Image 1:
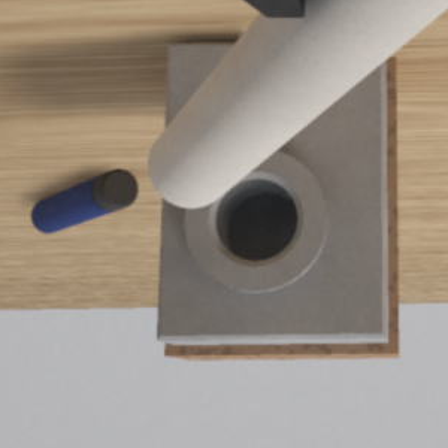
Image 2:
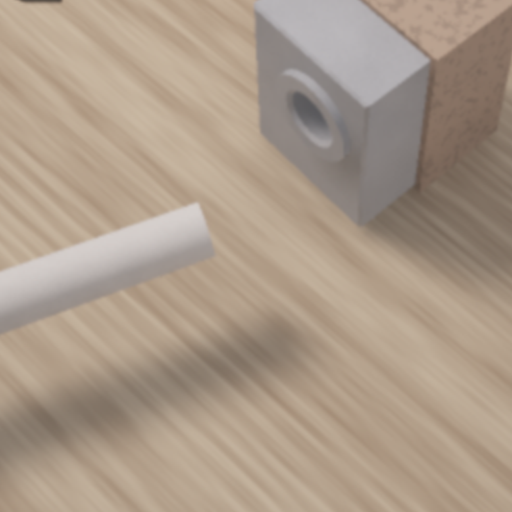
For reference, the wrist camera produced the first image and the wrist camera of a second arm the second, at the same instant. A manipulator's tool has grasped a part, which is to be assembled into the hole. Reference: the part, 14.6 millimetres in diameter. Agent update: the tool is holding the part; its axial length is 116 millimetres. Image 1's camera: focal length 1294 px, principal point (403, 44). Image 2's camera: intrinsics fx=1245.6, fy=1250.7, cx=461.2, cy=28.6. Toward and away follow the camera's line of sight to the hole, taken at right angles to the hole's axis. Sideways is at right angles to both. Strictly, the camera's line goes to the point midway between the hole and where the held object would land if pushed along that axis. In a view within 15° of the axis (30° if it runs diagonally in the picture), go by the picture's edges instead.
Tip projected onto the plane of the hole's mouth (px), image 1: (222, 201)
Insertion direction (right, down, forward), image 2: [0.69, -0.51, 0.51]
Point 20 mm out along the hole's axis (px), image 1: (244, 204)
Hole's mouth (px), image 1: (255, 218)
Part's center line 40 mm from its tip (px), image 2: (50, 285)
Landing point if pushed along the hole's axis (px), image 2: (324, 141)
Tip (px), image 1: (190, 165)
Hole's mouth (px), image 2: (308, 118)
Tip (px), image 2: (206, 229)
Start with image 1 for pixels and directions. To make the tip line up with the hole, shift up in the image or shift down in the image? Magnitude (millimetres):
Down, 4 mm
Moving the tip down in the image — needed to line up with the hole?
Yes
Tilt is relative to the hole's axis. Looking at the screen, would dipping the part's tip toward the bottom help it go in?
No
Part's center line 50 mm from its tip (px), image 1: (268, 87)
